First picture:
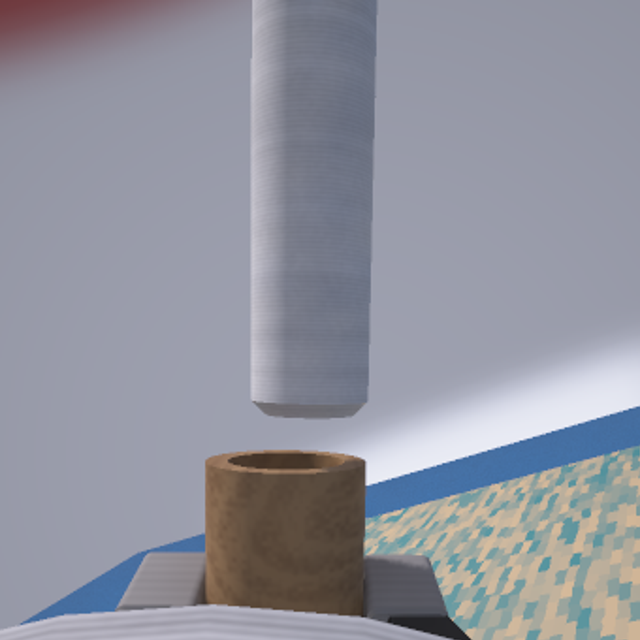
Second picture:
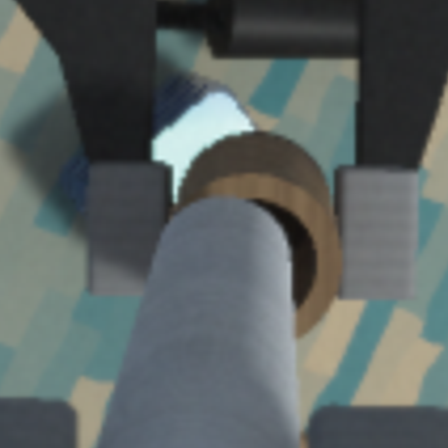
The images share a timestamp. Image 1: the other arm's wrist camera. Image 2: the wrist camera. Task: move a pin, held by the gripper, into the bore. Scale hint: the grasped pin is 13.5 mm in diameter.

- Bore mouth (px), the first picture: [286, 460]
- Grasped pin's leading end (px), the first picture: [309, 414]
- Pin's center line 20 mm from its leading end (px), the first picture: [311, 236]
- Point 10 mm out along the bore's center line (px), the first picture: [287, 376]
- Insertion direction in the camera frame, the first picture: [-0.02, 0.99, 0.13]
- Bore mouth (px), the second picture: [251, 263]
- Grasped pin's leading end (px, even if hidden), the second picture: [223, 258]
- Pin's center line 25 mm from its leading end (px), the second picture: [215, 326]
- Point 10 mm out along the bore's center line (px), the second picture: [249, 287]
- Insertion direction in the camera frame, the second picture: [-0.01, -0.17, 0.99]
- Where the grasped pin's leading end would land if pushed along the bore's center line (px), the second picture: [225, 245]
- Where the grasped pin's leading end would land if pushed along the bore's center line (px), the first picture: [309, 463]
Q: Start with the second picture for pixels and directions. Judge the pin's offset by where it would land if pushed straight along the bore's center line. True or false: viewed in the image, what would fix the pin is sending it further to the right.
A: True
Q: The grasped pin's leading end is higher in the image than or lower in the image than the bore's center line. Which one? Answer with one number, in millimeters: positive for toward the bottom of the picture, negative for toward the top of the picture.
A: -2
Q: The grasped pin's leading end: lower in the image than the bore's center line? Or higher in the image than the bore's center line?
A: Higher
